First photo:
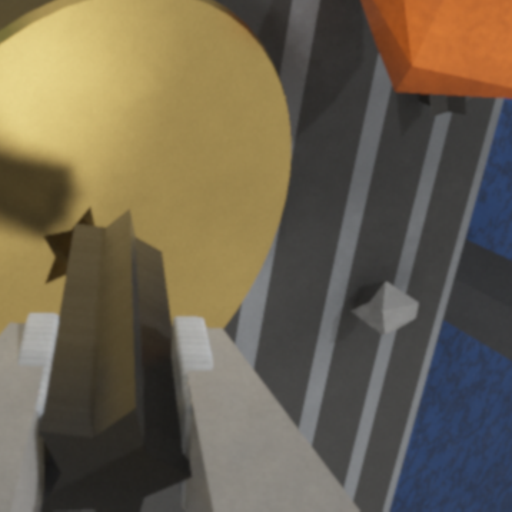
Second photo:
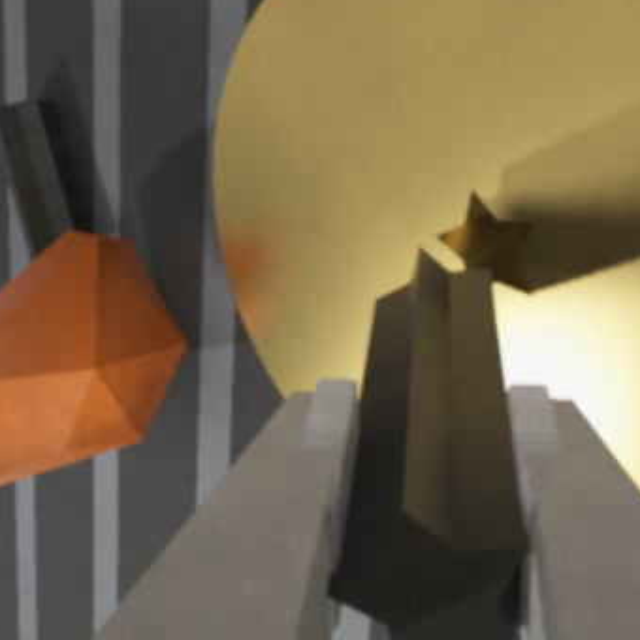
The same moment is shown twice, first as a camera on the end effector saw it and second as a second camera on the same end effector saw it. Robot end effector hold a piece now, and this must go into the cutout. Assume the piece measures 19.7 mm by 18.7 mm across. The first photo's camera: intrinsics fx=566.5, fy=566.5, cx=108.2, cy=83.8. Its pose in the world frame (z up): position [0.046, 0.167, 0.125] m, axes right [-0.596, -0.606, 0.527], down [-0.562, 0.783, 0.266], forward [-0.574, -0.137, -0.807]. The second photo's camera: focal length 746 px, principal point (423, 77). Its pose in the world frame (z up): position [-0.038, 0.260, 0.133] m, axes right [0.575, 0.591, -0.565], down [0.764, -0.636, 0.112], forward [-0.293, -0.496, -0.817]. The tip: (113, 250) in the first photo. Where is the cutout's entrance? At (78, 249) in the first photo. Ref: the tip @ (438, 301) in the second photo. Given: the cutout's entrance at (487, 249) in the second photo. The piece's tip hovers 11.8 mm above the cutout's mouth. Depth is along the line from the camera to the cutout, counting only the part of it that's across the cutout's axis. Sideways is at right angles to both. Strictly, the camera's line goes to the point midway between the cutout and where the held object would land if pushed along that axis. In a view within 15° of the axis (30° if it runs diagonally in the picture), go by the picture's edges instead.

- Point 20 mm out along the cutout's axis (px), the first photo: (125, 298)
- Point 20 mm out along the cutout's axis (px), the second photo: (422, 288)
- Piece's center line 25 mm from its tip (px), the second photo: (437, 400)
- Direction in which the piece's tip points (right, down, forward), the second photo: [0.02, -0.23, 0.97]
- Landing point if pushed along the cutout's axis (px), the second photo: (475, 277)
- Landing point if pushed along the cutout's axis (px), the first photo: (86, 224)
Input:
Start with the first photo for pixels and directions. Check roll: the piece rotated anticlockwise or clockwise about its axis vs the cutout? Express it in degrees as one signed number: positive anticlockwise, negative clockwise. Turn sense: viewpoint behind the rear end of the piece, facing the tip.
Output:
-2
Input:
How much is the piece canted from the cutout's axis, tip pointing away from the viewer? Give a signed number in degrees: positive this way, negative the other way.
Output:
25
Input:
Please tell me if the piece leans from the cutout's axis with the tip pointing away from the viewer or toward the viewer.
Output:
Away
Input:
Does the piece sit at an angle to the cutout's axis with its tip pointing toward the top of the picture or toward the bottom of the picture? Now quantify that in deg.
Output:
23° up
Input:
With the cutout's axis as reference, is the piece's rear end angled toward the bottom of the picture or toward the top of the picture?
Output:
Down
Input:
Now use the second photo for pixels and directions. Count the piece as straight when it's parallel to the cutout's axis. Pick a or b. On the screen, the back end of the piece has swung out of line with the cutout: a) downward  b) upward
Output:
a
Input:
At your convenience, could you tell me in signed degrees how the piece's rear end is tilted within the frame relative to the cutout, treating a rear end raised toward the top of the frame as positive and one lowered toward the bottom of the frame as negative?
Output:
-24°
